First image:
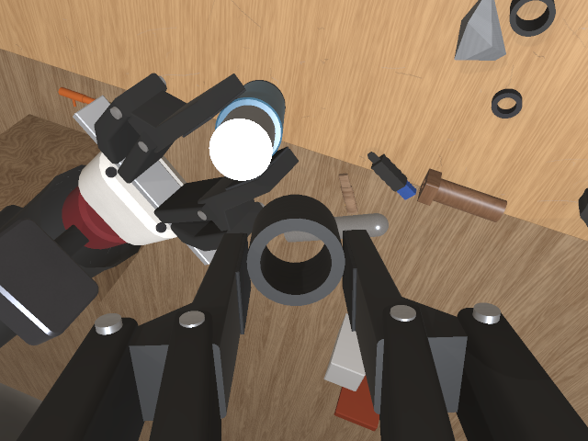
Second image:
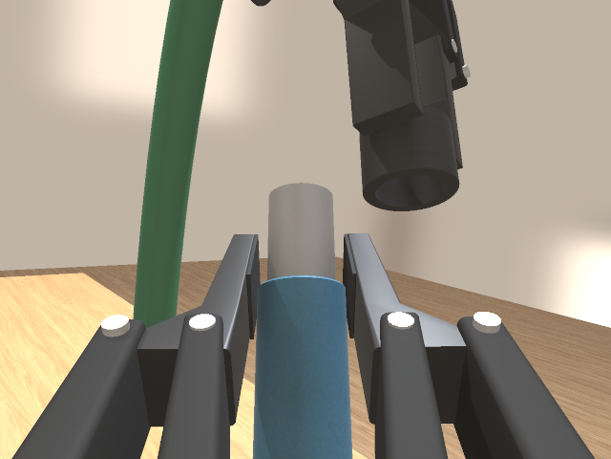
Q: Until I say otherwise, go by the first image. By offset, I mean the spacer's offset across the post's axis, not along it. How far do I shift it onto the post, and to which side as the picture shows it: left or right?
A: 19.3 mm to the left
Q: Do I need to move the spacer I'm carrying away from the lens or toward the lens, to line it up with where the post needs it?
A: I need to move it toward the lens.
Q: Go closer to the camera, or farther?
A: Closer.
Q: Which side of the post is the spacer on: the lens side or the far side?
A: the far side
